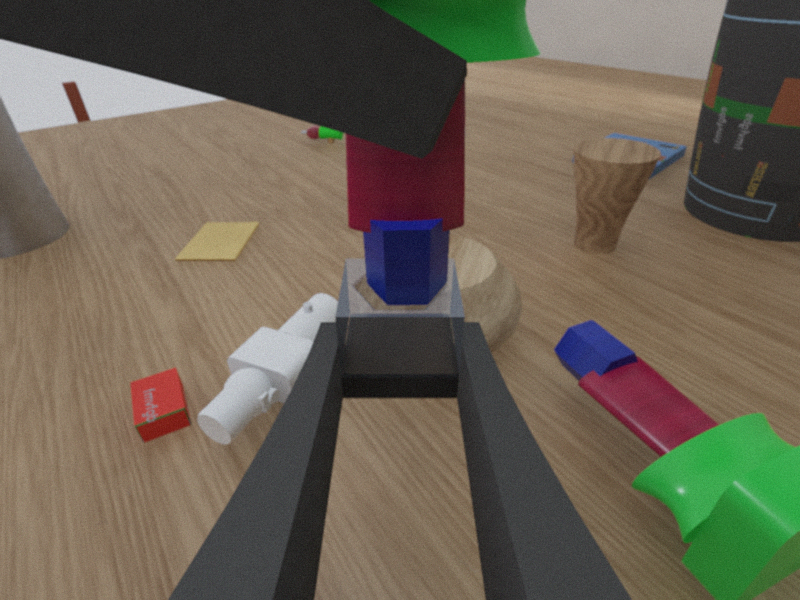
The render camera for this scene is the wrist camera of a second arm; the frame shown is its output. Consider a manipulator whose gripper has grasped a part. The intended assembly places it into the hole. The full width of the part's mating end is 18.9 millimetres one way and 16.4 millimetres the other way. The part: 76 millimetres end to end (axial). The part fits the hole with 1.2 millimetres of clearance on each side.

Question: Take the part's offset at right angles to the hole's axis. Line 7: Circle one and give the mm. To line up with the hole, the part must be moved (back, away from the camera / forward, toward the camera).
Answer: Back, away from the camera, 1 mm
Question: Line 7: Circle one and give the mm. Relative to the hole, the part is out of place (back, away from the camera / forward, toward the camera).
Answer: Forward, toward the camera, 1 mm
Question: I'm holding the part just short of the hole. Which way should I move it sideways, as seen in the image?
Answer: Left.
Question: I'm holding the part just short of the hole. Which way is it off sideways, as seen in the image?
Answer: Right.
